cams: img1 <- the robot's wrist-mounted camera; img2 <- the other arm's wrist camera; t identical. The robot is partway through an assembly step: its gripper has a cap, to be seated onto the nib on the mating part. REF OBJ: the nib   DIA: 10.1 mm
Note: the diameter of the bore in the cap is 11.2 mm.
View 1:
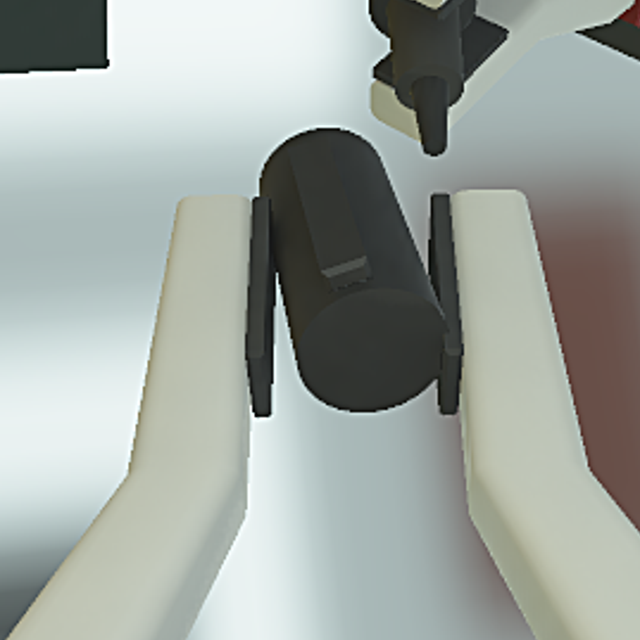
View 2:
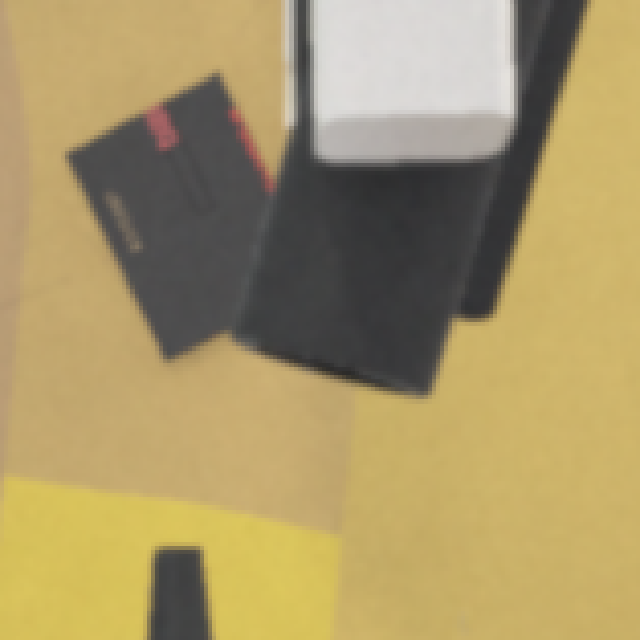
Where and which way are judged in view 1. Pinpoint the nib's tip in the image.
x=434, y=148
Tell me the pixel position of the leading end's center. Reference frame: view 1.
x=321, y=181
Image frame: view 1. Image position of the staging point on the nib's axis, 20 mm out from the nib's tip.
x=445, y=277
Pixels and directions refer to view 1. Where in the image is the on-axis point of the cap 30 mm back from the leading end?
x=373, y=350
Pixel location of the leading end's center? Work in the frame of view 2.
x=329, y=369
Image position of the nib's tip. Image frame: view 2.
x=177, y=549
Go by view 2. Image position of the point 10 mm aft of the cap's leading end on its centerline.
x=372, y=226
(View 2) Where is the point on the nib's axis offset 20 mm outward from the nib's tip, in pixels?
x=170, y=227
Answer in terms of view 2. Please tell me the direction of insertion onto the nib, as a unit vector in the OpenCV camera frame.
[0.02, 0.99, -0.11]
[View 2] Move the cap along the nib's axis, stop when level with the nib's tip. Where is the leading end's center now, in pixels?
x=335, y=578
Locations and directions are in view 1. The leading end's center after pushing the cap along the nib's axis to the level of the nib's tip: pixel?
x=321, y=92
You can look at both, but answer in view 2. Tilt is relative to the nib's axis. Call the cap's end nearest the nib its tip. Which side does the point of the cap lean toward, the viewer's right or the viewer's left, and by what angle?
The viewer's left, 18.0°
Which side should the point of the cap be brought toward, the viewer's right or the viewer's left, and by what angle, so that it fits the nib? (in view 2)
The viewer's right, 18.0°
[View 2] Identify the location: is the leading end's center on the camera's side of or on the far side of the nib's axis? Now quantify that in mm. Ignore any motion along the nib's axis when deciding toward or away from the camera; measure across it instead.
Far side, 14.3 mm
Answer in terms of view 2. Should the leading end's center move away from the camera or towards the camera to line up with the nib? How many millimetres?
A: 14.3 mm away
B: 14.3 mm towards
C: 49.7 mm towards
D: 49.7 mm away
B
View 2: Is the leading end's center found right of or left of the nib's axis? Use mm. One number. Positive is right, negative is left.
9.9
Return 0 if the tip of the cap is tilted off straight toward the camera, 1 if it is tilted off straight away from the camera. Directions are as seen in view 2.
1
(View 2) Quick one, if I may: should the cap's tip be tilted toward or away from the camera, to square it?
Toward
